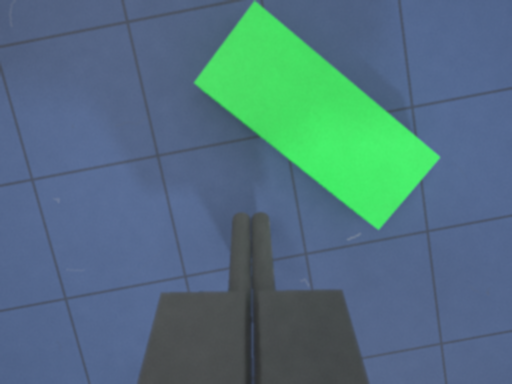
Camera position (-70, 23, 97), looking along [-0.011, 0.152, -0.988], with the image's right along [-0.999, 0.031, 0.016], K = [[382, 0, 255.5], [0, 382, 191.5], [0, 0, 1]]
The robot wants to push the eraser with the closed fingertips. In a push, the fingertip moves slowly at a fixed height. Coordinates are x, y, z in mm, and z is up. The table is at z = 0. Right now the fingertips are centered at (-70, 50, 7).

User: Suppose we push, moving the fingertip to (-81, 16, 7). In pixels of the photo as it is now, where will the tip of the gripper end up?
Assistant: (297, 99)

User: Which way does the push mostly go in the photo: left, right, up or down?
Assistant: up

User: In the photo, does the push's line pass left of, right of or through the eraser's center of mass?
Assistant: Left of it

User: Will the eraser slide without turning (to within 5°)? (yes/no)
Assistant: no

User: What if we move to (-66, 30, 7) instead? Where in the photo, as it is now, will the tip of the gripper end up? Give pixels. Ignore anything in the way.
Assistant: (233, 163)

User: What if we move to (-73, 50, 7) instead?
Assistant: (264, 245)
